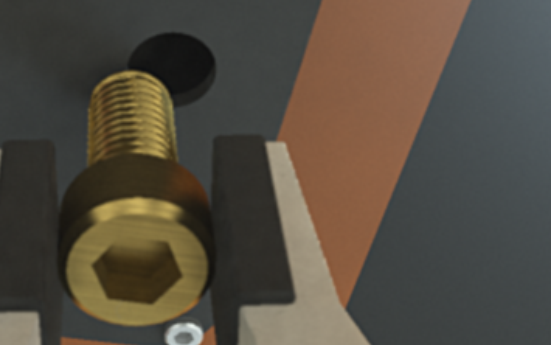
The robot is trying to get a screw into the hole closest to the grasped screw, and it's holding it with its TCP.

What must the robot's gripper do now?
Tilt the screw's tail end 5° away from the camera, pivoting on its leading end. Shift the screw 6.1 mm right and 2.9 mm towards the camera. Then push it straight in.
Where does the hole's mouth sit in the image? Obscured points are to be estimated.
[171, 70]
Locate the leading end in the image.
[130, 105]
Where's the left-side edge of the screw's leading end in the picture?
[90, 107]
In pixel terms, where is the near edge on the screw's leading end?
[127, 69]
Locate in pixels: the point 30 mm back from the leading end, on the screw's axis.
[135, 230]
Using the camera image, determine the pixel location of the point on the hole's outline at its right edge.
[216, 68]
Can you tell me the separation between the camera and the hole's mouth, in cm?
17.0 cm
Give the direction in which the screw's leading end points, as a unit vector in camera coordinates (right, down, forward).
[-0.04, -0.52, 0.85]
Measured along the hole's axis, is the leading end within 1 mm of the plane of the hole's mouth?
No
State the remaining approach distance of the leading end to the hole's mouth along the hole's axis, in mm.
3.9 mm
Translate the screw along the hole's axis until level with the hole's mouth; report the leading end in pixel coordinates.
[129, 89]
